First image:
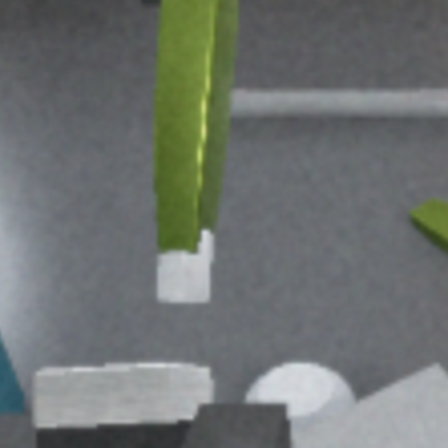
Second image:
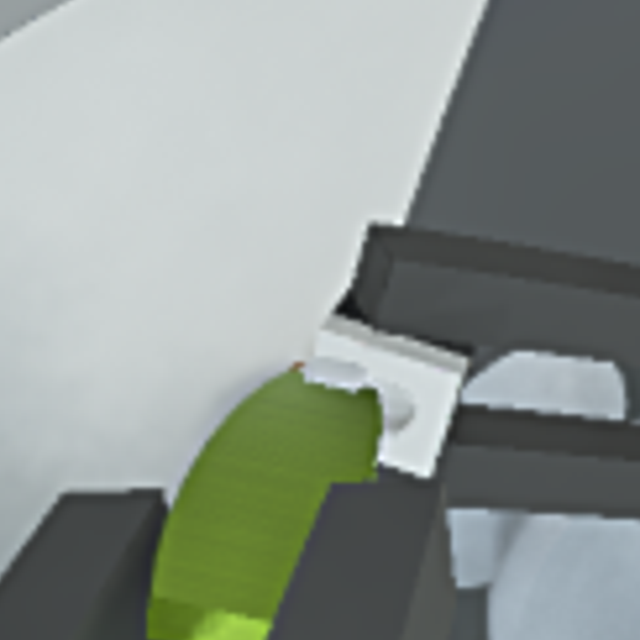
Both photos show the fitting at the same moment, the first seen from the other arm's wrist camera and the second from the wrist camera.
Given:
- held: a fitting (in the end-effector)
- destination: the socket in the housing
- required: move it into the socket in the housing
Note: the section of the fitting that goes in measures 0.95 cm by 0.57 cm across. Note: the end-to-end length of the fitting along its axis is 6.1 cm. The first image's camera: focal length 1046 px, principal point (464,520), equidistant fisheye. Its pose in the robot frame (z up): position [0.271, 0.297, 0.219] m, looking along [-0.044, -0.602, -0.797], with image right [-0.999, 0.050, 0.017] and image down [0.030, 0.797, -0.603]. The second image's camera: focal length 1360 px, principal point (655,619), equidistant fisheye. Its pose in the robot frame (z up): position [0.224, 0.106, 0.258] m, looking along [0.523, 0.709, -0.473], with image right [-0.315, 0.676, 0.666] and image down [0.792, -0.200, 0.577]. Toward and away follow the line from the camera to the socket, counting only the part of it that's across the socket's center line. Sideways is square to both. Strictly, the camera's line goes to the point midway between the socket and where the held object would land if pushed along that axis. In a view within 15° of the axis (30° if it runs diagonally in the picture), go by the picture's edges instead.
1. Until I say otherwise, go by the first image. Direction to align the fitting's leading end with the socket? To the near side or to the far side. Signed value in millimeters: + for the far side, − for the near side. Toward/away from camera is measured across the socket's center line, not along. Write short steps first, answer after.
The first image: tip at (183,300), socket at (126,368)
The second image: tip at (338,380), socket at (374,406)
Let g be the gap along the axis, d the offset away from the first image's camera, and s the offset to the right in the first image
s ≈ 7.0 mm
In the first image it looks 8.0 mm out along the axis: 1.0 g - 0.04 d = 8.0
In the second image it looks -5.5 mm across the axis (right is positive): -0.9 d - 0.44 s = -5.5
Solving: g = 8.1 mm, d = 2.7 mm
So: -2.7
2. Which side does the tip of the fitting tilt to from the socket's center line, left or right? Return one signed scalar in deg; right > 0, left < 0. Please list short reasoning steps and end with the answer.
Tip at (183,300)
30 mm back along its center line: (197,61)
If it were straight, that would be at (184,64)
The difference has a component of 12.5 px right
At about 8.04 px/mm, that's 12.5 / 8.04 = 1.6 mm
Its tail end leans asin(1.6 / 30) = 3° that way, so its tip points left
So: -3
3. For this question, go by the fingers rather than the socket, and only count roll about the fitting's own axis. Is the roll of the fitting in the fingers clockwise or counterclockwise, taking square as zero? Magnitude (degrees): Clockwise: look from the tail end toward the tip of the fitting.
Clockwise, 16°
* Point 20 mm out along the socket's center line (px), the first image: (124,201)
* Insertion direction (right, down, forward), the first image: [0.02, 0.99, 0.12]
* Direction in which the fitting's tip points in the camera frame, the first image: [-0.04, 0.99, 0.15]
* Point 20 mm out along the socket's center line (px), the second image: (339,475)
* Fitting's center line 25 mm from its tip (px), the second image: (296,460)
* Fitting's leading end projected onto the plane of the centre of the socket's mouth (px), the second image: (353,355)
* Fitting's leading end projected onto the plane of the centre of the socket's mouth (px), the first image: (185,367)
